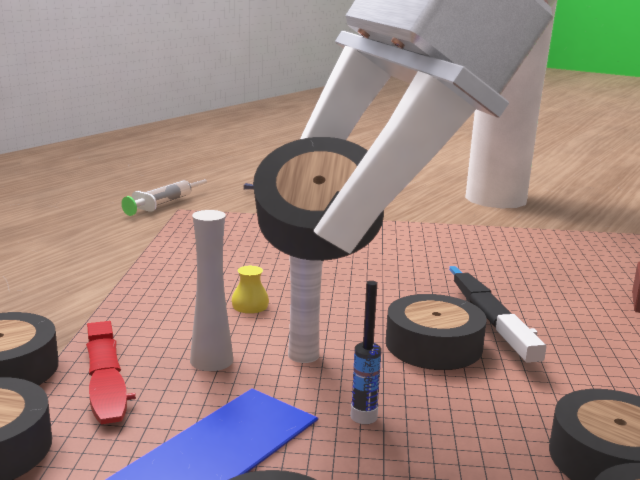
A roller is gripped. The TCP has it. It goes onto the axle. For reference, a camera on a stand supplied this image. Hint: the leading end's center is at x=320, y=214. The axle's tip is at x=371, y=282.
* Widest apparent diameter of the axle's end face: 11 px
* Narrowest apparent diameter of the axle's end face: 4 px
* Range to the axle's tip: 30.4 cm
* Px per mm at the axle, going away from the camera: 1.0
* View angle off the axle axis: 67°
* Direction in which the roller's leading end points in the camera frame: [0.03, 0.67, 0.74]
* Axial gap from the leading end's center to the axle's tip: 27 mm
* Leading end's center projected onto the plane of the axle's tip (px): x=318, y=278
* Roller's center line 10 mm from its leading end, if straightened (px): x=321, y=189

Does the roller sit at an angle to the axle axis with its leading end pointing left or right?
Right

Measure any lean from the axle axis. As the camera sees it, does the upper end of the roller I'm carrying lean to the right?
No

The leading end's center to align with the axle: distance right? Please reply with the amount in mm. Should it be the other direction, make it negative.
+21

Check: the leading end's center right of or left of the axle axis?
Left

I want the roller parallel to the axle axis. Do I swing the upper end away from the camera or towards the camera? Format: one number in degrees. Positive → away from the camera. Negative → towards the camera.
+28

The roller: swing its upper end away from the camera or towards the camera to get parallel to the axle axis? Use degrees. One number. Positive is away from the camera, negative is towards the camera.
+28

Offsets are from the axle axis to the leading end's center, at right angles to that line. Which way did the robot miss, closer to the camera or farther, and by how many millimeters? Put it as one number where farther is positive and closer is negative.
+2 mm
